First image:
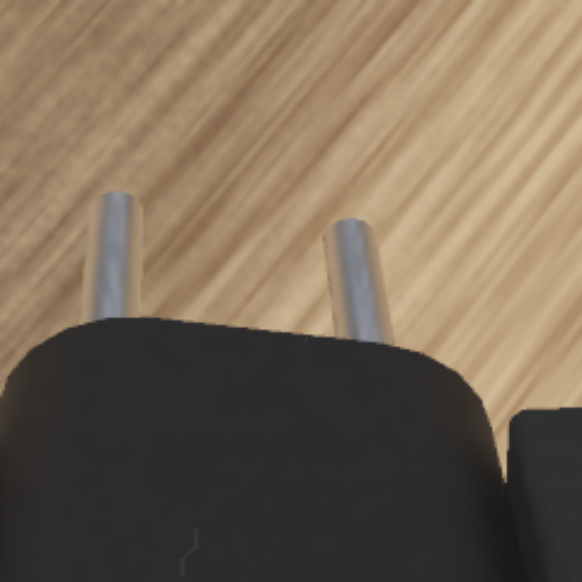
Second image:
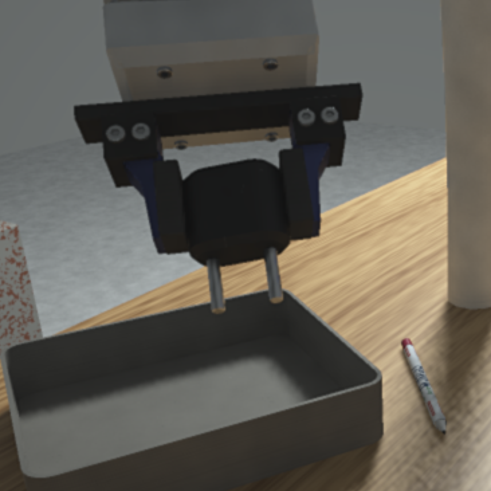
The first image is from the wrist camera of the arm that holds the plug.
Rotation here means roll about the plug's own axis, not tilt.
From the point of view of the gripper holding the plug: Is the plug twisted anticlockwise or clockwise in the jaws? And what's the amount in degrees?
clockwise, 11°
